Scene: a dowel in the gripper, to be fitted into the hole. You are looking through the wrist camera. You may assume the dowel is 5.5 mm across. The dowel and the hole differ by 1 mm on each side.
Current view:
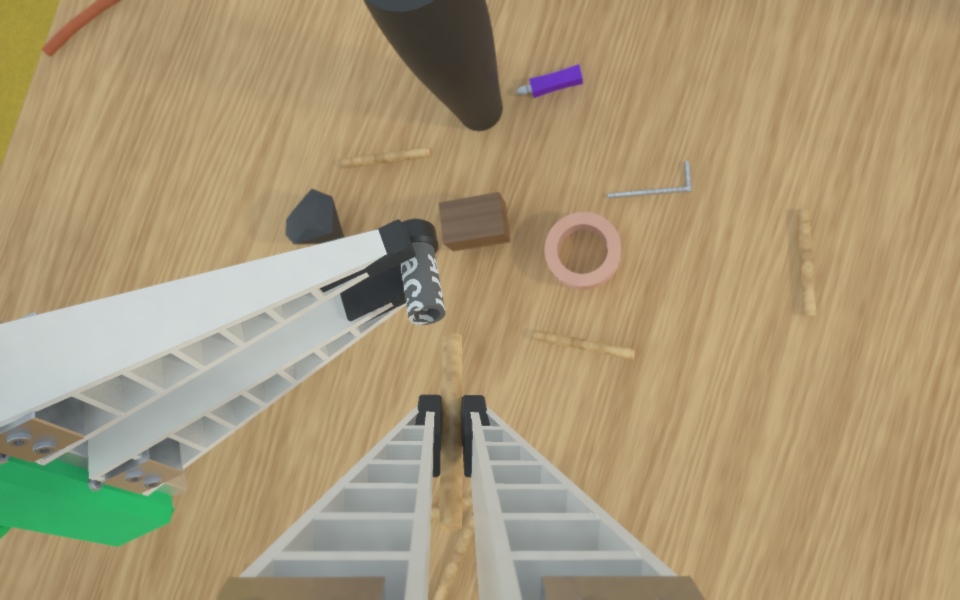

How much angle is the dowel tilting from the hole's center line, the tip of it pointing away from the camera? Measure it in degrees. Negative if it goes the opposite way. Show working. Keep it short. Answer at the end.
If it were straight, the dowel would be seen about 62° from end-on
It's seen about 61° from end-on
Its rear end leans 62 - 61 = 1° closer to the camera, so its tip points farther from the camera
Final answer: 1

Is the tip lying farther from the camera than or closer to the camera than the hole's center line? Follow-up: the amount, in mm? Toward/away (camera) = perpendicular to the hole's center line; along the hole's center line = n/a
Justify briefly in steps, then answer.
Tip at (452,337), hole at (427,315)
Gap along the axis ≈ 4.9 mm
Pushed straight in, it lands at (449,322)
Its miss has a component of 10.8 px farther from the camera
Scale that way ≈ 1.75 px/mm
Offset = 10.8 / 1.75 = 6.2 mm
Final answer: Farther, 6.2 mm

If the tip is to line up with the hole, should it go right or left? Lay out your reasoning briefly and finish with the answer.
Tip at (452,337), hole at (427,315)
Gap along the axis ≈ 4.9 mm
Pushed straight in, it lands at (449,322)
Its miss has a component of 21.2 px right
Scale that way ≈ 3.54 px/mm
Offset = 21.2 / 3.54 = 6.0 mm
Final answer: Left

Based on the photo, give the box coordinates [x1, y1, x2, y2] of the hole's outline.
[413, 308, 440, 322]

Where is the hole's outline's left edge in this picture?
(413,317)

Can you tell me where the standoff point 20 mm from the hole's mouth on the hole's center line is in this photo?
(437,380)

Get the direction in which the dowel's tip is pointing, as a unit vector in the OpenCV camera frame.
[-0.01, -0.85, 0.53]

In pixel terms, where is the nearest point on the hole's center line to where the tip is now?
(429,330)
